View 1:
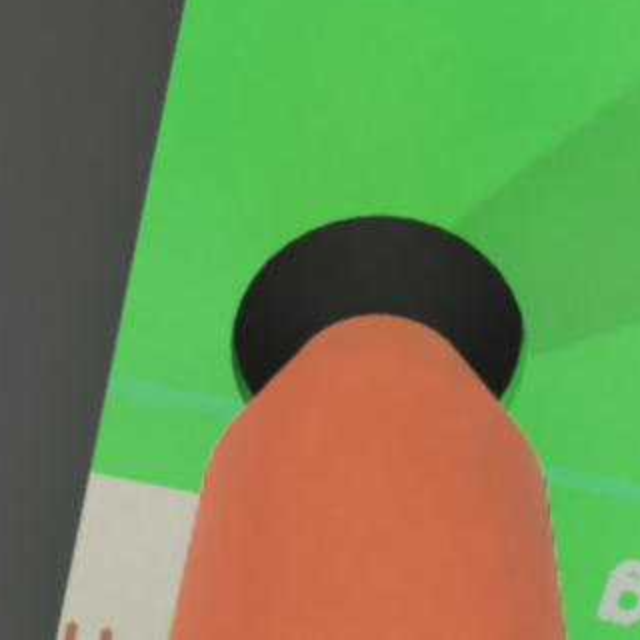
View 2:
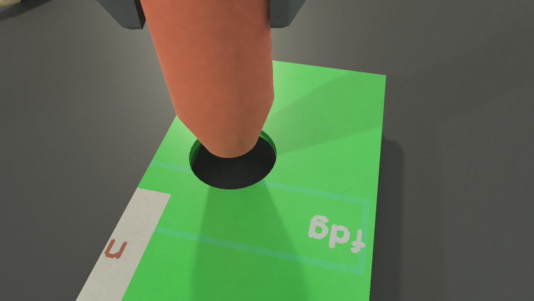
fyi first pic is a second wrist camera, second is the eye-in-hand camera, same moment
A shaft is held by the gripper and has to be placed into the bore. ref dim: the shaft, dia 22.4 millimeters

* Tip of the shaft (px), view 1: (379, 396)
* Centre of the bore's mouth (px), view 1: (378, 351)
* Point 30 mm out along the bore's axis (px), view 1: (384, 597)
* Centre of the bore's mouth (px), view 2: (232, 154)
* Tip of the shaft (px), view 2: (230, 136)
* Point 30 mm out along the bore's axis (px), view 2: (222, 57)
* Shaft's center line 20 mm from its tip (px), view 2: (219, 74)
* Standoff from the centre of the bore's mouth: 6.8 mm
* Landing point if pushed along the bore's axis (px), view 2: (232, 154)
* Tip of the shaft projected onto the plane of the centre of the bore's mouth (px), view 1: (378, 352)
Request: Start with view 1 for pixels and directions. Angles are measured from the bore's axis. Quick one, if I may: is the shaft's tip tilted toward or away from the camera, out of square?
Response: Toward
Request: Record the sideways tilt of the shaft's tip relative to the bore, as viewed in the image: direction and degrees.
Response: Right, 2°
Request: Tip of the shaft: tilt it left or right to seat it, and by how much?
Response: Left by 2°
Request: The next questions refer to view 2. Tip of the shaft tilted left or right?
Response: Right
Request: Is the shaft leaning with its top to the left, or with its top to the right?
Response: Top to the left
